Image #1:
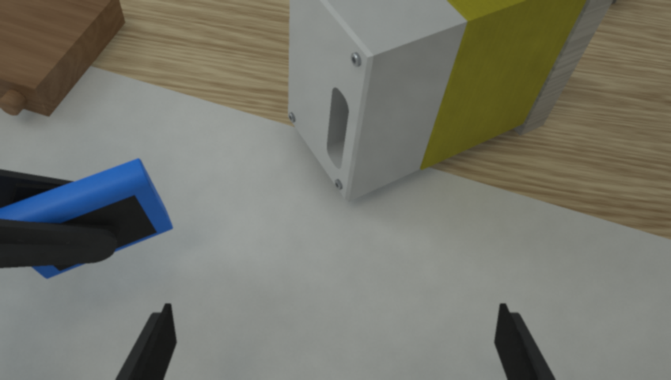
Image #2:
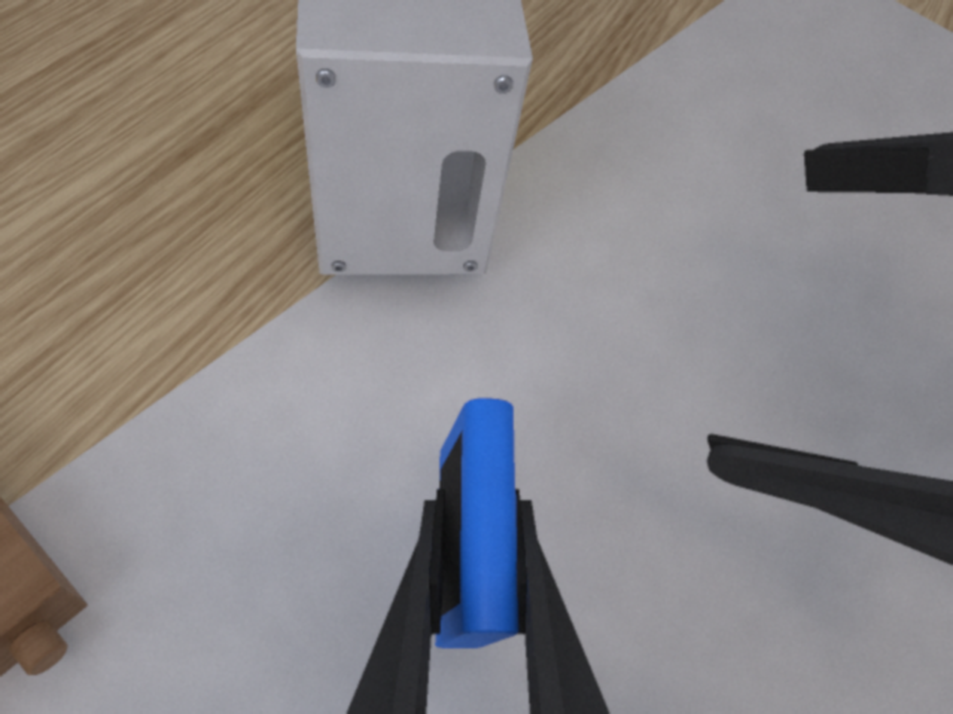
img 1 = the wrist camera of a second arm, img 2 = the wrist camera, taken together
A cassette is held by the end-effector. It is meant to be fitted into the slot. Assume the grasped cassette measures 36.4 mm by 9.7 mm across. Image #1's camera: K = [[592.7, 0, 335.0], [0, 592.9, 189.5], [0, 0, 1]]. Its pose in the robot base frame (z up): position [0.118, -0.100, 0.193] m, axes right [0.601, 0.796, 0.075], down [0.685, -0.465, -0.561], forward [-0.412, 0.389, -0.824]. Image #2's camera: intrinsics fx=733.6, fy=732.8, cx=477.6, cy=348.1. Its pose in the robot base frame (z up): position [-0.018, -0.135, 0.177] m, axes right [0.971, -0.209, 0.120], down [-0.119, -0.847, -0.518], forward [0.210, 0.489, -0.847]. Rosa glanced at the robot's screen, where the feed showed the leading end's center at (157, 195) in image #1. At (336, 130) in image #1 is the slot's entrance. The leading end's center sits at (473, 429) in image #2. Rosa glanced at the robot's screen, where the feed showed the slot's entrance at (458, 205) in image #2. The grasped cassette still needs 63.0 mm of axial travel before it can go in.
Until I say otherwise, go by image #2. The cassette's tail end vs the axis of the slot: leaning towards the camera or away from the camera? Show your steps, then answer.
Leading end at (473, 429)
30 mm back along its center line: (473, 578)
If it were straight, that would be at (488, 575)
The difference has a component of 3.0 px away from the camera
At about 1.28 px/mm, that's 3.0 / 1.28 = 2.3 mm
Its tail end leans asin(2.3 / 30) = 4° that way, so its leading end points towards the camera
Answer: Away
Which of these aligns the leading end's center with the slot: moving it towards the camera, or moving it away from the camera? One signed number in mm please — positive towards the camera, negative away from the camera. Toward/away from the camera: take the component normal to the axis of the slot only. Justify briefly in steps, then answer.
Image #2: leading end at (473, 429), slot at (458, 205)
Image #1: leading end at (157, 195), slot at (336, 130)
Let g be the gap along the axis, d the offset away from image #2's camera, and s the offset to the right in image #2
s ≈ -1.8 mm
In image #2 it looks 46.2 mm out along the axis: 0.75 g + 0.67 d = 46.2
In image #1 it looks -2.1 mm across the axis (down is positive): 0.69 d + 0.72 s = -2.1
Solving: g = 62.6 mm, d = -1.2 mm
Answer: -1.2
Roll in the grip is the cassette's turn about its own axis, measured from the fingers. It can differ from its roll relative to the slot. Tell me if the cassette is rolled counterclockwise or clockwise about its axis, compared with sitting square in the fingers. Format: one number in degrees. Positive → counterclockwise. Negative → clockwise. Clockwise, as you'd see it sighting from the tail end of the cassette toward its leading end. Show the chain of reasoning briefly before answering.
Across its leading end, its midline runs from (450, 428) to (496, 431)
Square in the fingers, that would run from (450, 429) to (496, 429)
So it's rolled about 12° clockwise
Answer: -12
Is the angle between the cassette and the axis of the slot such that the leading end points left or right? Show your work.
Leading end at (473, 429)
30 mm back along its center line: (473, 578)
If it were straight, that would be at (488, 575)
The difference has a component of 15.6 px left
At about 5.27 px/mm, that's 15.6 / 5.27 = 3.0 mm
Its tail end leans asin(3.0 / 30) = 6° that way, so its leading end points right
Answer: Right
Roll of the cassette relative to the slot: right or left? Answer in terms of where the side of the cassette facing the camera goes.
Right
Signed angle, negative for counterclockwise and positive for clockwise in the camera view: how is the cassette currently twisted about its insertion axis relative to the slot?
5°
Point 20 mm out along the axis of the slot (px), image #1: (285, 151)
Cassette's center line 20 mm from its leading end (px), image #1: (93, 220)
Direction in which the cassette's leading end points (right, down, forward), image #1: [0.90, -0.37, 0.22]
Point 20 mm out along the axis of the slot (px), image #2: (464, 268)
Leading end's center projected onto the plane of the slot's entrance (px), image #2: (450, 203)
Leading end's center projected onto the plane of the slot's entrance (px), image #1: (334, 125)
